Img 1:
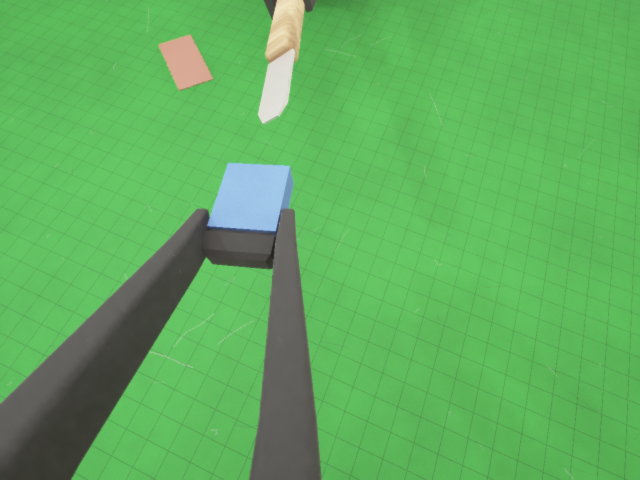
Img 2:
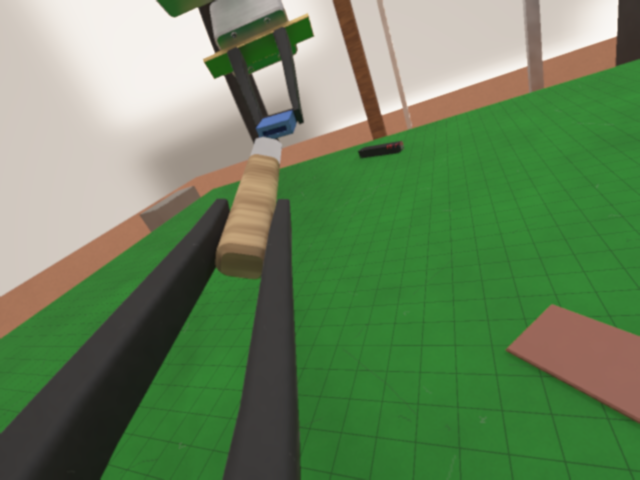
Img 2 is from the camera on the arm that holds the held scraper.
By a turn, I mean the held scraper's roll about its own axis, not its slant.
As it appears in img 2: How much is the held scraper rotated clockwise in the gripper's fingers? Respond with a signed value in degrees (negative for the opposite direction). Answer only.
+13
